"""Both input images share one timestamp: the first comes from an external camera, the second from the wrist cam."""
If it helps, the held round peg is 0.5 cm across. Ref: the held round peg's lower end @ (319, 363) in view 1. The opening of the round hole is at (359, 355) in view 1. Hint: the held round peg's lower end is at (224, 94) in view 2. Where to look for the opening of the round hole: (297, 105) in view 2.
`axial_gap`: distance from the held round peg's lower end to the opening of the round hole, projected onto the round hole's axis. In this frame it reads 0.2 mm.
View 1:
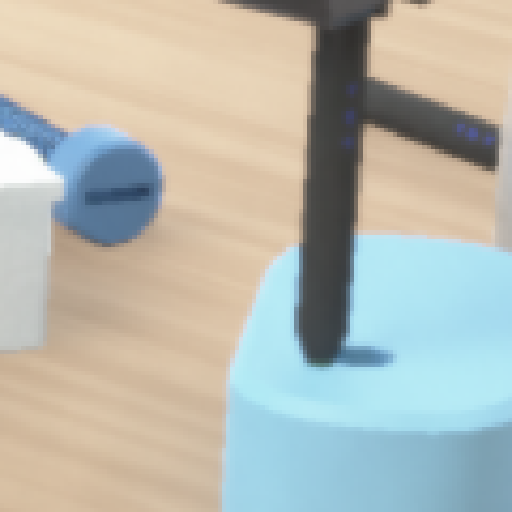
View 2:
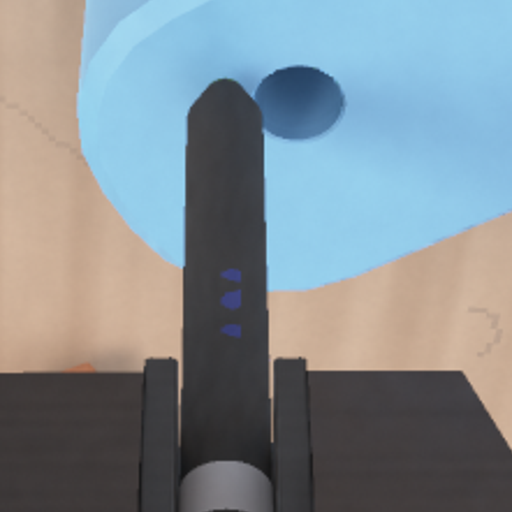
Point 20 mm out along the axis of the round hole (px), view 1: (375, 140)
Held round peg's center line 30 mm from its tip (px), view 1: (342, 36)
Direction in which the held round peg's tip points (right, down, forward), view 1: [-0.06, 0.91, 0.41]
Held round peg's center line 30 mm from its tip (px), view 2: (225, 412)
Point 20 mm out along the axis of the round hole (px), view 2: (307, 305)
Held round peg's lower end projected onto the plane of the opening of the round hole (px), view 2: (224, 92)
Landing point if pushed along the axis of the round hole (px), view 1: (319, 365)

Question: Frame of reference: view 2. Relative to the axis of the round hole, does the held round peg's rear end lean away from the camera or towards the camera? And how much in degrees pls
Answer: 0.0 deg

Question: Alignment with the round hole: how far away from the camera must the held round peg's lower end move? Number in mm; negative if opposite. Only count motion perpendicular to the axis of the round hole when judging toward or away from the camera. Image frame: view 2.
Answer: 1

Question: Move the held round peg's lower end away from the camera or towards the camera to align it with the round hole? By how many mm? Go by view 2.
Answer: Away, 1 mm
